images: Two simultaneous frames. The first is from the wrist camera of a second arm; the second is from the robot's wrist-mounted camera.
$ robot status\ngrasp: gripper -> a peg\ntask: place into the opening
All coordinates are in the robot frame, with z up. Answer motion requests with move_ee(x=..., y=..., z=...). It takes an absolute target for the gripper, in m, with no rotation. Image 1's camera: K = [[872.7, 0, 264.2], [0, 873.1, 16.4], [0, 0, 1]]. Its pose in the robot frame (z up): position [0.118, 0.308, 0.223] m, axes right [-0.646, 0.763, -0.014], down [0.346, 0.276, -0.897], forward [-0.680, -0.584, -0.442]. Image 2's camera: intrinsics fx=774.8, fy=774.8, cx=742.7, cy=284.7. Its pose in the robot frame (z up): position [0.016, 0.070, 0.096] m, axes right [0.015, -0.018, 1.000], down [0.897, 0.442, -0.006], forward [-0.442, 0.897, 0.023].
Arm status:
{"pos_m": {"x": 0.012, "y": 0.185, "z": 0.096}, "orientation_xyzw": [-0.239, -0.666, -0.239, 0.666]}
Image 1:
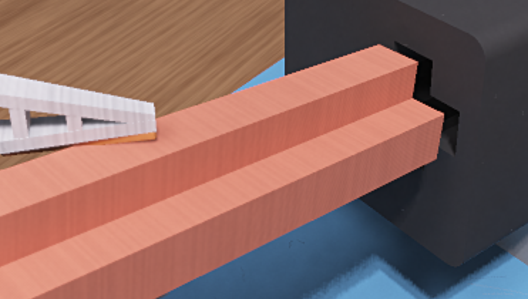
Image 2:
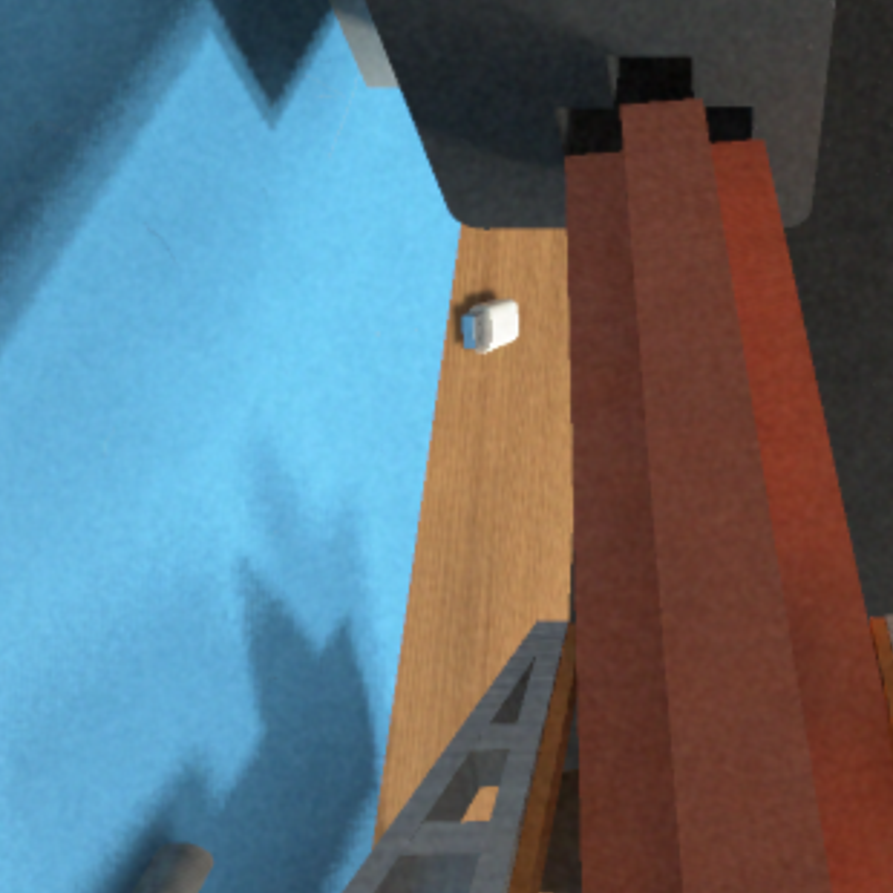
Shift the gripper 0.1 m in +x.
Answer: move_ee(x=0.112, y=0.185, z=0.096)
